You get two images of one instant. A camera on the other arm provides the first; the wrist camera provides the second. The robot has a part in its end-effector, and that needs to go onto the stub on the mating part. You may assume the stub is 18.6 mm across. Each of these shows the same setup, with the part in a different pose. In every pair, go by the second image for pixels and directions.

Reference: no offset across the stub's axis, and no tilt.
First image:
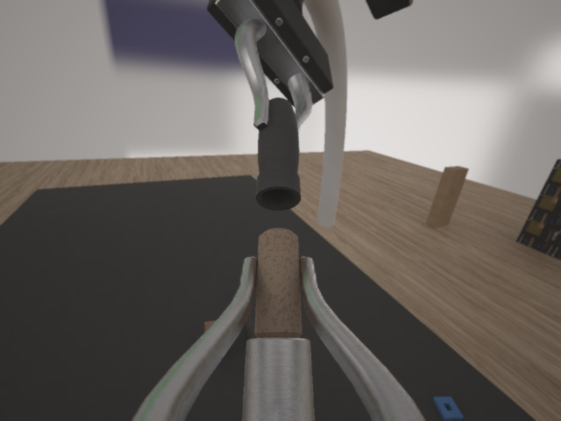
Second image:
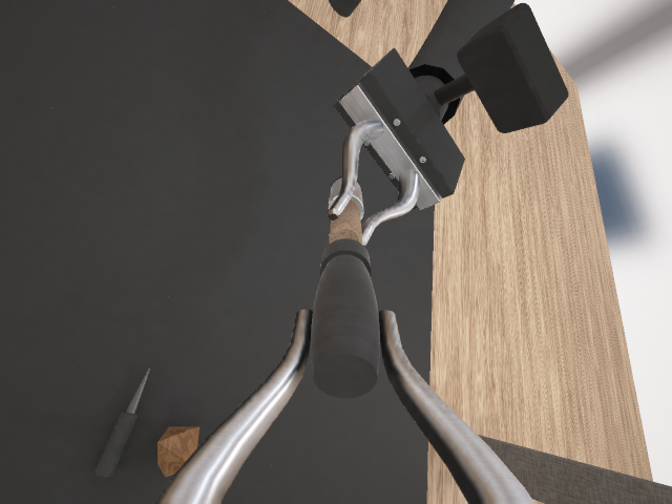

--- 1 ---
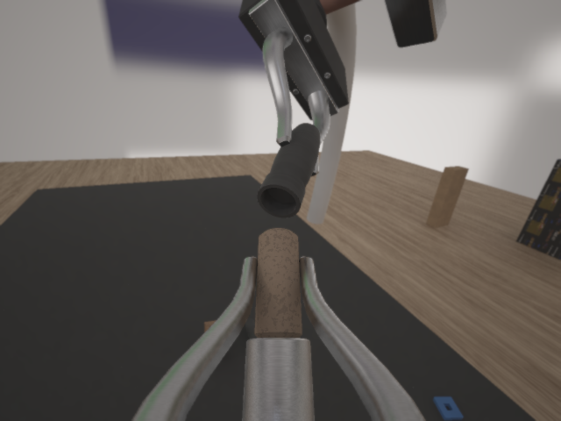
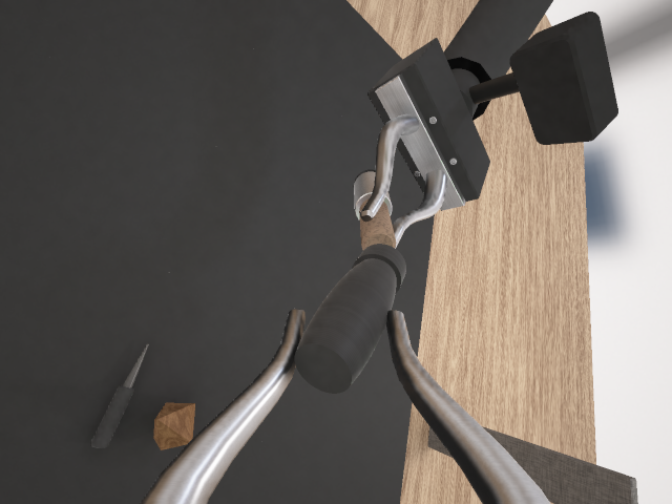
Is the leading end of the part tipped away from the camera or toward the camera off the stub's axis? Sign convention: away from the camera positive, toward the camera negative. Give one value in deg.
10.4
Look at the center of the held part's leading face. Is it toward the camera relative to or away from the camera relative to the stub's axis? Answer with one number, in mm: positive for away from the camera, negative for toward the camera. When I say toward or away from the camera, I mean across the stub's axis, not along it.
0.0
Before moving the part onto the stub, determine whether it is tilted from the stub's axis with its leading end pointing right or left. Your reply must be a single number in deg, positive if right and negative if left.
18.8
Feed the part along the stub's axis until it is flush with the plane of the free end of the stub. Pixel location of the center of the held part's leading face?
(379, 245)
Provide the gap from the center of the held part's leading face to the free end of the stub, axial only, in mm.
18.4 mm

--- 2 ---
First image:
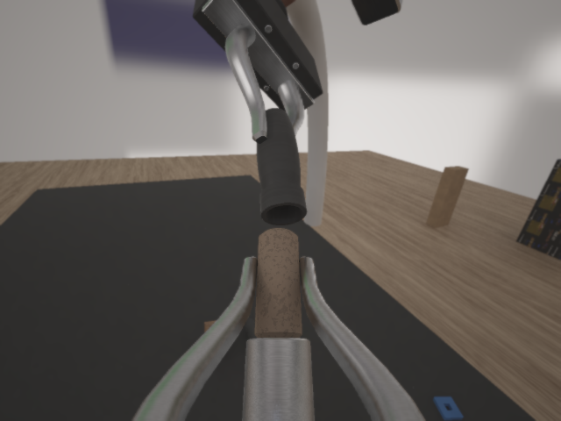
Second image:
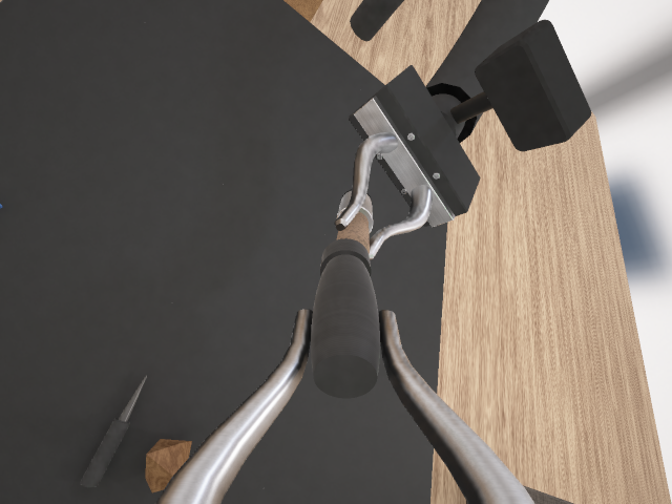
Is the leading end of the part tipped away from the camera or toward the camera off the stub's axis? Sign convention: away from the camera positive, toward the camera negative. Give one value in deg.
-3.2
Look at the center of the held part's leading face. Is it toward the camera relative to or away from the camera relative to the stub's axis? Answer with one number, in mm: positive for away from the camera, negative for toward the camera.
-1.3
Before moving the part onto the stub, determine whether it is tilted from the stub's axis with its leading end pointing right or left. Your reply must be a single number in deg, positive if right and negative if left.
-3.4
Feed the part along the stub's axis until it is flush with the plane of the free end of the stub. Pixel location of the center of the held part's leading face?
(346, 249)
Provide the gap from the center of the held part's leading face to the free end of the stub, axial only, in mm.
11.5 mm

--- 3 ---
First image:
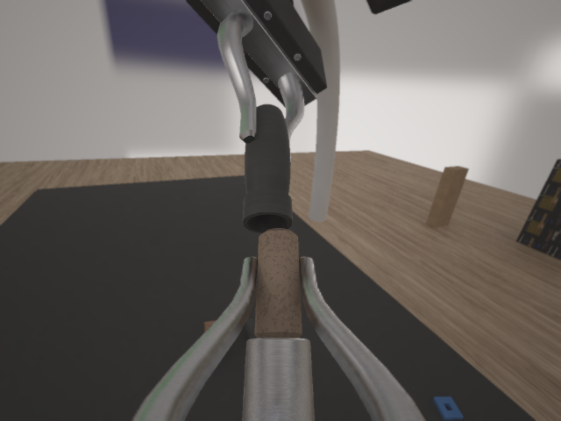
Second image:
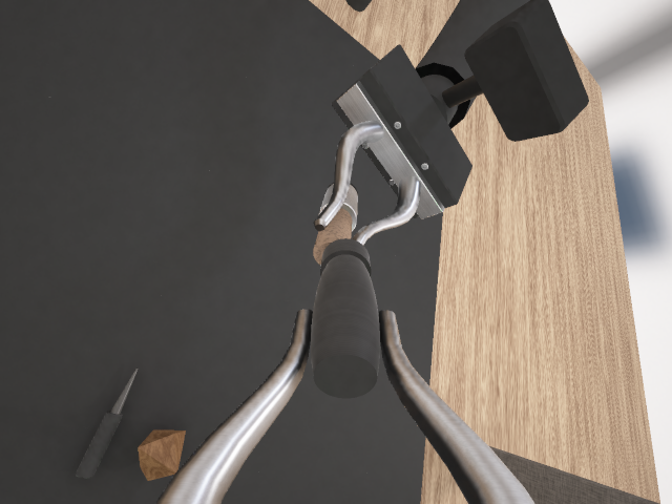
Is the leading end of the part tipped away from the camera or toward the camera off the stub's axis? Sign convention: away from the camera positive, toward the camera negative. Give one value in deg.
0.8
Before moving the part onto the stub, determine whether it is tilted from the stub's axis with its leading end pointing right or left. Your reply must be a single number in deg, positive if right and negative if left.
-2.6
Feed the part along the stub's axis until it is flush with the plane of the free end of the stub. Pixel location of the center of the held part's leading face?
(345, 256)
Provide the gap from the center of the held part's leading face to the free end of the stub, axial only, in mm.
3.0 mm

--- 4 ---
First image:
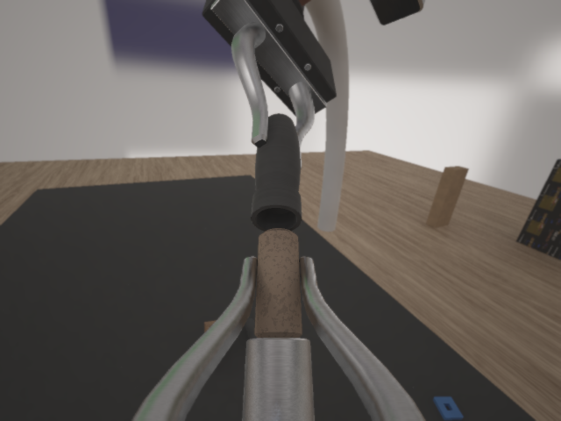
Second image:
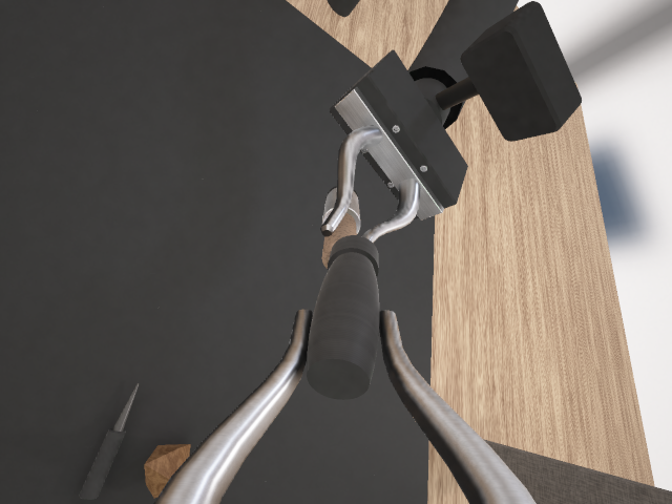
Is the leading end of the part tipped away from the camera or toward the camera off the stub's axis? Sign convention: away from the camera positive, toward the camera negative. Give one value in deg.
-3.0
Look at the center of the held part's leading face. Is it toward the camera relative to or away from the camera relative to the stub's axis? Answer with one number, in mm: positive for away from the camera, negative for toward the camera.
-4.5
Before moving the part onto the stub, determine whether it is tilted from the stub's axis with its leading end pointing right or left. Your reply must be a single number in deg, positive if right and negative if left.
5.4
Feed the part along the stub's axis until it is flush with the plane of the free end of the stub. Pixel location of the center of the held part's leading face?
(354, 252)
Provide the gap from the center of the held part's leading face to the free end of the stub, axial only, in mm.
3.4 mm
